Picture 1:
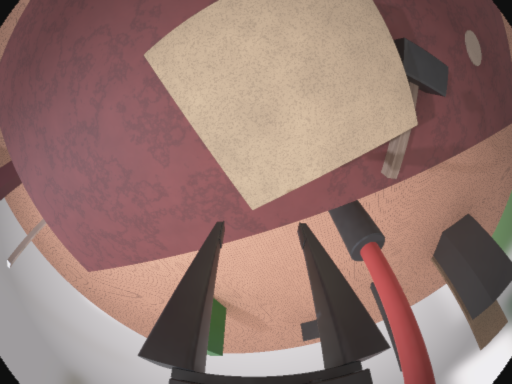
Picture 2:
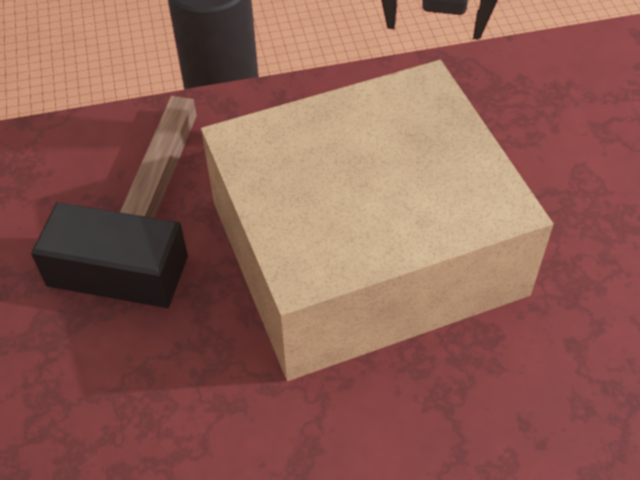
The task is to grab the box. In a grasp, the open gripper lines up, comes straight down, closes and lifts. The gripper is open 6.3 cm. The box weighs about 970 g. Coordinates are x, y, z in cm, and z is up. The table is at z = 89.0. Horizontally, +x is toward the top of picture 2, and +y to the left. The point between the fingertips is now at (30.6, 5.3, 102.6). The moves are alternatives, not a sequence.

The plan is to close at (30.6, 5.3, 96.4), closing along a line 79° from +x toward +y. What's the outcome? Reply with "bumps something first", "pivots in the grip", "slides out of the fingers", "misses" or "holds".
slides out of the fingers

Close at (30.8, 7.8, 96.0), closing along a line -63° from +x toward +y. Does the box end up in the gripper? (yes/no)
no

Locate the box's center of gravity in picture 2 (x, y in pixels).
(367, 212)
